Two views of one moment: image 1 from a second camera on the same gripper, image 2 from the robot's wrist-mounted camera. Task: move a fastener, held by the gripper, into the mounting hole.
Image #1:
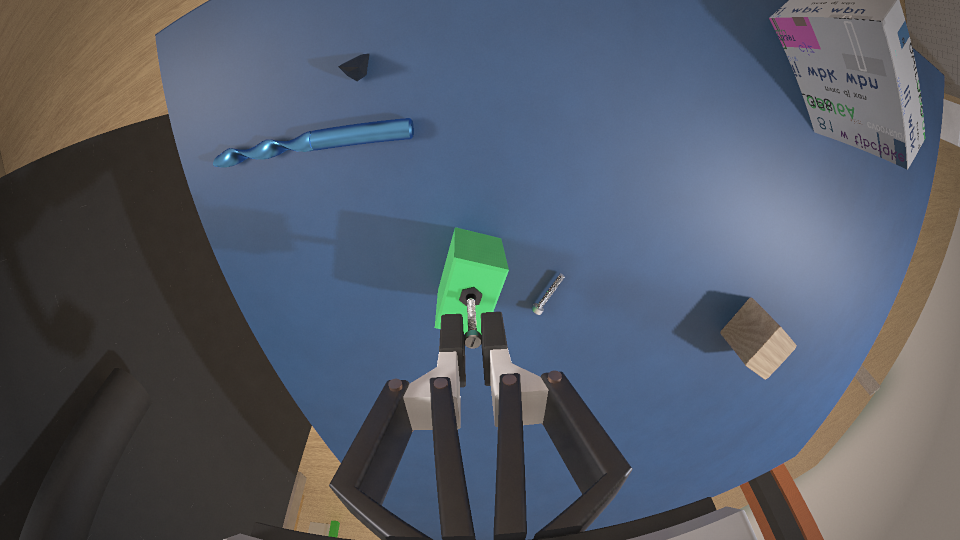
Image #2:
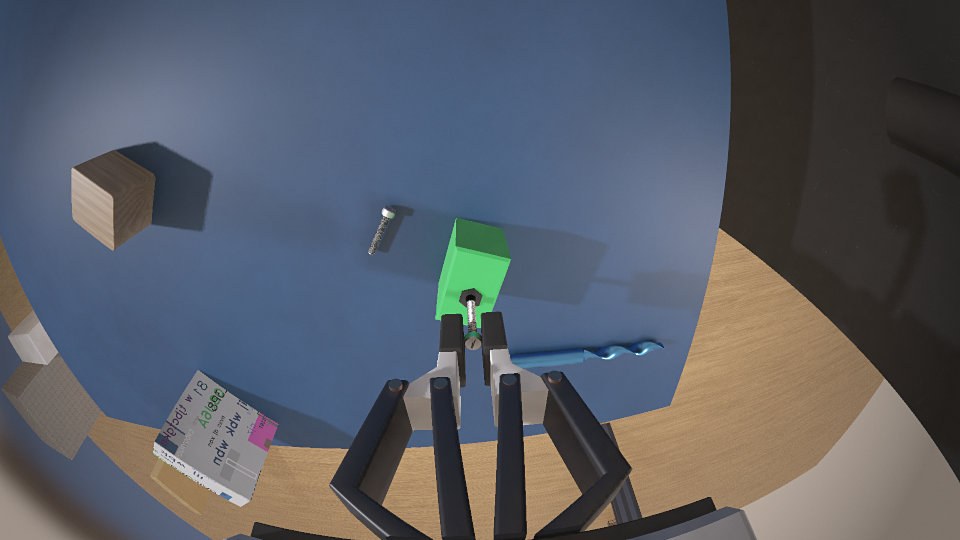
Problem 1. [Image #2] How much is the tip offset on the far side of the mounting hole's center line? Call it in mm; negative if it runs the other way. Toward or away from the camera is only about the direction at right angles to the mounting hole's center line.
0.1

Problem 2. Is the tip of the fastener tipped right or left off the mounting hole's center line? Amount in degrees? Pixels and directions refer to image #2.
0°

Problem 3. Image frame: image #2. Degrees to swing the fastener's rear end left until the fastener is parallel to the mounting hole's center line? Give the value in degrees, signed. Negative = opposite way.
0

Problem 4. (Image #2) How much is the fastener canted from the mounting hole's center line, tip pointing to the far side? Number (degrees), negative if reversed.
0

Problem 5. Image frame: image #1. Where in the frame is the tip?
(470, 301)

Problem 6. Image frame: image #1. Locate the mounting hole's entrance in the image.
(470, 297)

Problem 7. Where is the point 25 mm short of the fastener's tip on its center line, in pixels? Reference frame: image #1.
(472, 334)

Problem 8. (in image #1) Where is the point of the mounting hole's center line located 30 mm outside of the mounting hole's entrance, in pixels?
(472, 337)

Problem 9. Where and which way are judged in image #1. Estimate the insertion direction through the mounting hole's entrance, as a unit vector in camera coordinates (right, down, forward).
[-0.05, -0.49, 0.87]

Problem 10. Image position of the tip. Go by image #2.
(471, 303)

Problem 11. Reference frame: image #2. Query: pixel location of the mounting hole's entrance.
(470, 299)

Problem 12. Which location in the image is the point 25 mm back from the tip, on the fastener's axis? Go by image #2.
(472, 336)

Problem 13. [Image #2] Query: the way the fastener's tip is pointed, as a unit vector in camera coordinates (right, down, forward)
[-0.05, -0.49, 0.87]

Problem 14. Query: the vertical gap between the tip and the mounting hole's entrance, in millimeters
3.4 mm

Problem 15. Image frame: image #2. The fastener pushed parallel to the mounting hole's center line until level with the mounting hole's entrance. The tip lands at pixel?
(470, 299)

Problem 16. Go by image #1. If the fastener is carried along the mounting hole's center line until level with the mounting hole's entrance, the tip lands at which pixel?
(470, 297)
